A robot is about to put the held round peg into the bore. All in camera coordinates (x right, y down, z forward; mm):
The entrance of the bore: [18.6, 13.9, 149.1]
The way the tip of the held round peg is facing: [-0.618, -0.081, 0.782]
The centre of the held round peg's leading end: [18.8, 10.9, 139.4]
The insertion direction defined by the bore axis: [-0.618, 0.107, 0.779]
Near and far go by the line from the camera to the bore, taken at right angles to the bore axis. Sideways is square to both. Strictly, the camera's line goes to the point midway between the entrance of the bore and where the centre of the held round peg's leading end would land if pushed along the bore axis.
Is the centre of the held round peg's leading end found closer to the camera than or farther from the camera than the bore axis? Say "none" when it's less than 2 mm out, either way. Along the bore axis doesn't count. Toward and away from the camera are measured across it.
closer
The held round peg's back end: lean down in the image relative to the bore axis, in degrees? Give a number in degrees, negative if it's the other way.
10.8
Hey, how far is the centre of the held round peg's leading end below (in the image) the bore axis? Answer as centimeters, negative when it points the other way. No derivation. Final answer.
-0.21
